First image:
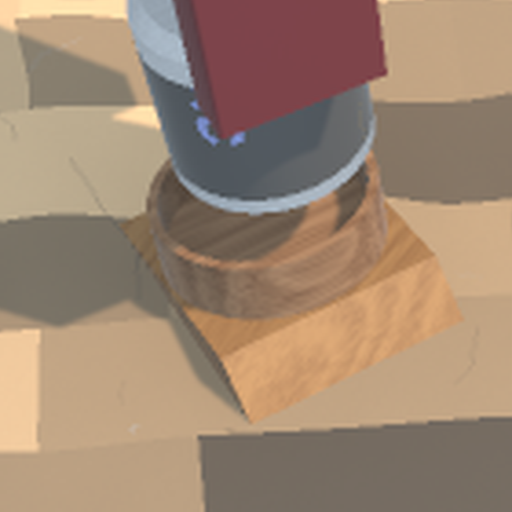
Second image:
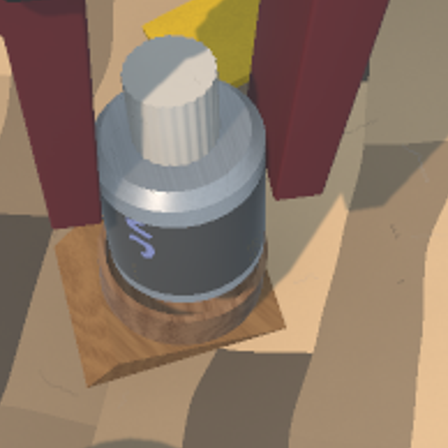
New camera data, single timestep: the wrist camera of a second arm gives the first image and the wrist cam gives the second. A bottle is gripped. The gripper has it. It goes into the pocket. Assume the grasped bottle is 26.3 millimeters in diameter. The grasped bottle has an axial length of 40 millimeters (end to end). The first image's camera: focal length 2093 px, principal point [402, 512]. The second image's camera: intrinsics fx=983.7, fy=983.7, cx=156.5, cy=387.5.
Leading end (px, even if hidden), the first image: [275, 147]
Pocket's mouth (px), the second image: [182, 247]
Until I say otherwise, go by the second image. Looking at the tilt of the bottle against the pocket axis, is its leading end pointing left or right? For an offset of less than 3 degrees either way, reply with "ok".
Right
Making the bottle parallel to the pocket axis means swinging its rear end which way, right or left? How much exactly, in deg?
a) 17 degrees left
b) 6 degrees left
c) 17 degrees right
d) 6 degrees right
d
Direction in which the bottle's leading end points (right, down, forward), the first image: [0.13, 0.56, 0.82]
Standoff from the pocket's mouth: 5 mm
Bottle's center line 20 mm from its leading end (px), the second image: [179, 168]
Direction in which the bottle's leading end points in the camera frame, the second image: [0.09, 0.45, 0.89]
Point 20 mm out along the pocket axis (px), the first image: [234, 63]
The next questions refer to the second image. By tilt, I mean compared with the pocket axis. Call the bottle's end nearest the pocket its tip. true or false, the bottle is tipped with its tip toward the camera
true
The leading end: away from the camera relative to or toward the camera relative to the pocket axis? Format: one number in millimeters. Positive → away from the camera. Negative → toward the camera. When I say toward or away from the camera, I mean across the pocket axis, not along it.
-3
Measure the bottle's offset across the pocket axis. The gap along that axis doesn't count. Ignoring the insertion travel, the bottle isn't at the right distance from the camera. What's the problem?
It's too close to the camera.
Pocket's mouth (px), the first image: [262, 188]
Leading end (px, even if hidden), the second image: [187, 243]
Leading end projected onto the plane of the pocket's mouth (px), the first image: [282, 180]
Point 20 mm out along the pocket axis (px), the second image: [186, 178]
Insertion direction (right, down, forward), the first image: [0.12, 0.65, 0.75]
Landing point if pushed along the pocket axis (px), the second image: [186, 260]
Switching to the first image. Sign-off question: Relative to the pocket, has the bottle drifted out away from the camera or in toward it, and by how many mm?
Out away from the camera, 1 mm
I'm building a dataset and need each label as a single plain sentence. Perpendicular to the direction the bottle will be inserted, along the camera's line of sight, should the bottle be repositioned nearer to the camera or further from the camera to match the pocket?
It should be repositioned nearer to the camera.
